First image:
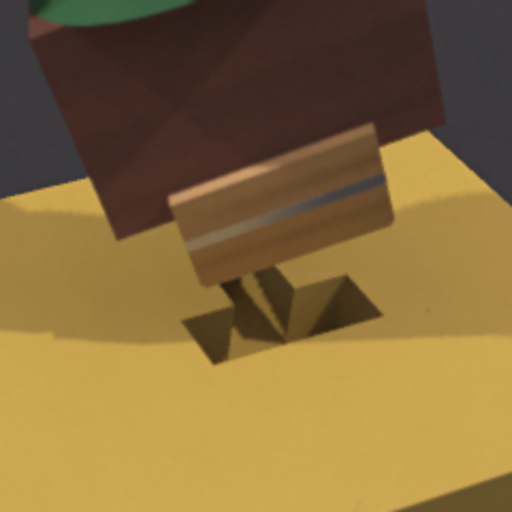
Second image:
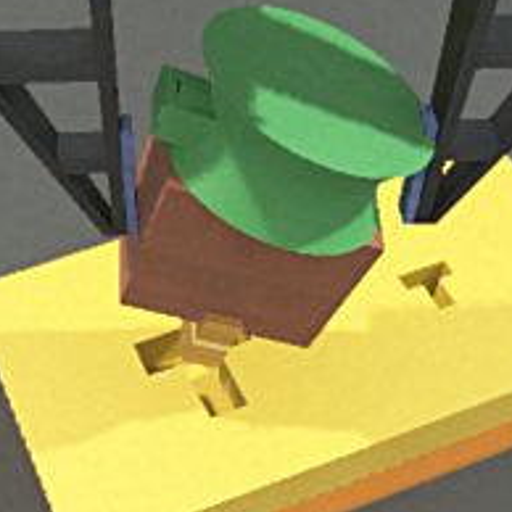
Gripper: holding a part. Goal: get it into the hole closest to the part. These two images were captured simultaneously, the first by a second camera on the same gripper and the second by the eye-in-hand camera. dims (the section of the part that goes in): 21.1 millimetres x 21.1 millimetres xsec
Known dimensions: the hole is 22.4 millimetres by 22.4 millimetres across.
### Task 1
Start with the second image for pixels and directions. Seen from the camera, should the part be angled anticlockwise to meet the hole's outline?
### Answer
Yes
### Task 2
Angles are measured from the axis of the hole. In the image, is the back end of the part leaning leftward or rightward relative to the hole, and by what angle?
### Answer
Rightward, 22°
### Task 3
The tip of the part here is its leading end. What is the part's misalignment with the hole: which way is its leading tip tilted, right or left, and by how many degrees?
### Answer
Left, 22 degrees
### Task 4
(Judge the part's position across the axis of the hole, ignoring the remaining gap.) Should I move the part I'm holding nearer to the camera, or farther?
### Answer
I should move it nearer.
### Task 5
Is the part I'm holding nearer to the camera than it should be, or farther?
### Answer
It's farther than it should be.
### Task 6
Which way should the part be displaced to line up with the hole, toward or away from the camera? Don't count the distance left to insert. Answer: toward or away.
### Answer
toward
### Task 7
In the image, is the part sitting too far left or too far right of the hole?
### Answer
Left
